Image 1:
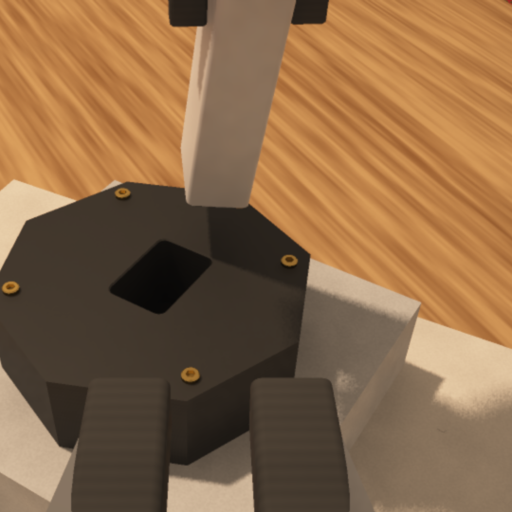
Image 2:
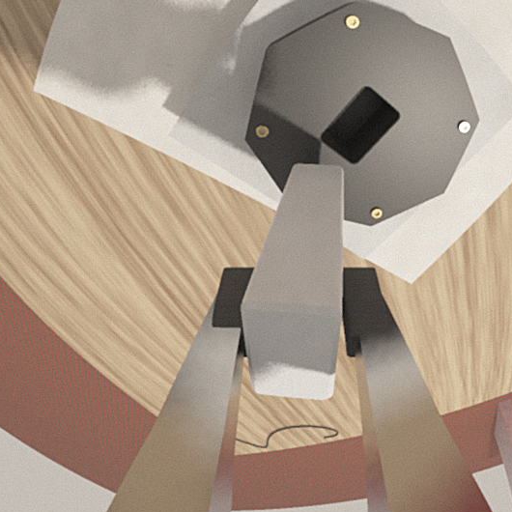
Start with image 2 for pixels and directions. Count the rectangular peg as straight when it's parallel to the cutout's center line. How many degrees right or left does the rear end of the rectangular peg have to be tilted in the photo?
5° right.
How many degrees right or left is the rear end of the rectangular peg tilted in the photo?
5° left.
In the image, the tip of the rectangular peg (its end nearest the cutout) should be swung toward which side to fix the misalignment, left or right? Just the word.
left
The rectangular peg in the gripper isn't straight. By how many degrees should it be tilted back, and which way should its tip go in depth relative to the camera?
7°, tip toward the camera
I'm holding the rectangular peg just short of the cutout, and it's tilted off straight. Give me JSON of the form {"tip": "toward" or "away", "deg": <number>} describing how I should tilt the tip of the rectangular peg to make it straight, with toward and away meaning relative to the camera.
{"tip": "toward", "deg": 7}
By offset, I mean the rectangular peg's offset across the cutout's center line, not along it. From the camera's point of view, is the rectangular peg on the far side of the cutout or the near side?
The far side
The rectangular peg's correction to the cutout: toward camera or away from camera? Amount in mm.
Toward camera, 18.3 mm.
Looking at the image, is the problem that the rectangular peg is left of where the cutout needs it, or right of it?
It's left of it.
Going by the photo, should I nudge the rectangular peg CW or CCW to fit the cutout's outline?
Nudge it 38° CW.
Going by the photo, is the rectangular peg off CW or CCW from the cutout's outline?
It's off 38° CCW.
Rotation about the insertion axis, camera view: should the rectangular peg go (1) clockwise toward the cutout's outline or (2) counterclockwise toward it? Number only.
1
